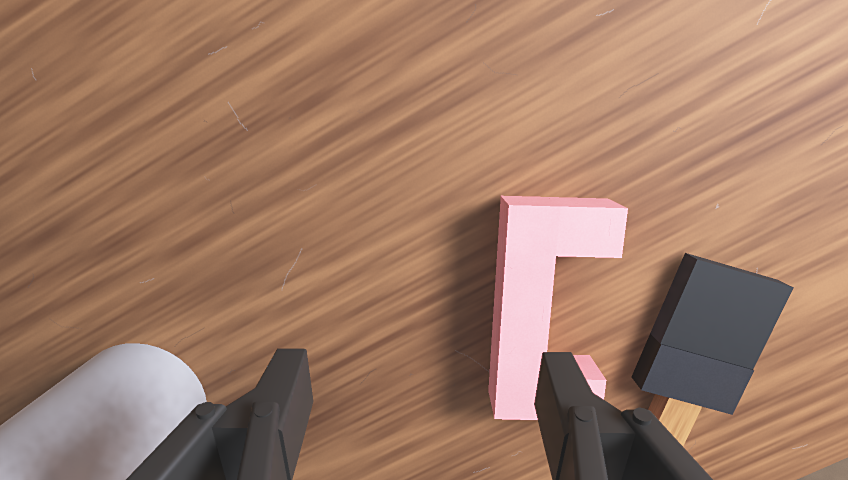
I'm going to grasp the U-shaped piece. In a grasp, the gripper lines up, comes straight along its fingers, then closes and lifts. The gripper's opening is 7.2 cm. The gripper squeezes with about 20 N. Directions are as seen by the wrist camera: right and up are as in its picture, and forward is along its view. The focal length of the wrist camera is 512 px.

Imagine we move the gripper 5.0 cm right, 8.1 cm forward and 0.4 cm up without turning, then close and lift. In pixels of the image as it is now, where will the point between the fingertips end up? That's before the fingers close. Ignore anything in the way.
[529, 323]

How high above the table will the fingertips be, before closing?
1.9 cm

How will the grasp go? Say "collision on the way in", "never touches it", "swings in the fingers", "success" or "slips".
success

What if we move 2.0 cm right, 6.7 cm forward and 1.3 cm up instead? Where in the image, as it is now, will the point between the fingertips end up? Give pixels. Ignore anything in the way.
[468, 309]
